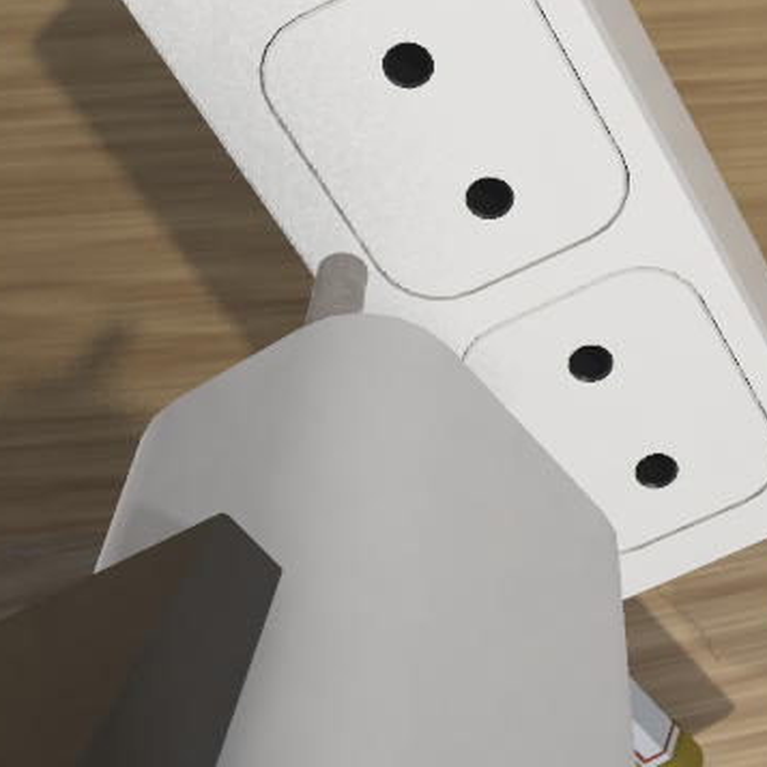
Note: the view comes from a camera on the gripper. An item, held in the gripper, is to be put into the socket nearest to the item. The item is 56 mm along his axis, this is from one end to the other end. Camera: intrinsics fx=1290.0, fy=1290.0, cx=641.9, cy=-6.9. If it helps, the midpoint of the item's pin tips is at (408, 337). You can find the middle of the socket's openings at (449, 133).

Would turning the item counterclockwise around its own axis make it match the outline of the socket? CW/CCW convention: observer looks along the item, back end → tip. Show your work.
Across its tip, its midline runs from (389, 348) to (427, 327)
Matched to the socket, that would run from (388, 346) to (429, 329)
So it's rolled about 7° counterclockwise
=> no

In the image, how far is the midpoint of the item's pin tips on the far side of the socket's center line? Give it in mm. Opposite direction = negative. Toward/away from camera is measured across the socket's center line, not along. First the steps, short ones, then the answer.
Tip at (408, 337), socket at (449, 133)
Gap along the axis ≈ 32.8 mm
Pushed straight in, it lands at (434, 162)
Its miss has a component of 30.6 px away from the camera
Scale that way ≈ 7.84 px/mm
Offset = 30.6 / 7.84 = 3.9 mm
=> 3.9

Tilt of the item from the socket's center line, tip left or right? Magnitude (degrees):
left, 1°

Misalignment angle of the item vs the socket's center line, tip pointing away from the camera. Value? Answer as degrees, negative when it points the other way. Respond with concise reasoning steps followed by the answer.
If it were straight, the item would be seen about 36° from end-on
It's seen about 41° from end-on
Its back end leans 41 - 36 = 5° away from the camera, so its tip points toward the camera
=> -5

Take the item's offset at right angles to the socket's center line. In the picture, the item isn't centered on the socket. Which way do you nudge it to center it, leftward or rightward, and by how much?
Rightward, 1.3 mm
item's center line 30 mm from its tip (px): (374, 630)
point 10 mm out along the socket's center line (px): (444, 177)
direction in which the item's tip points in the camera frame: [-0.08, -0.44, 0.89]
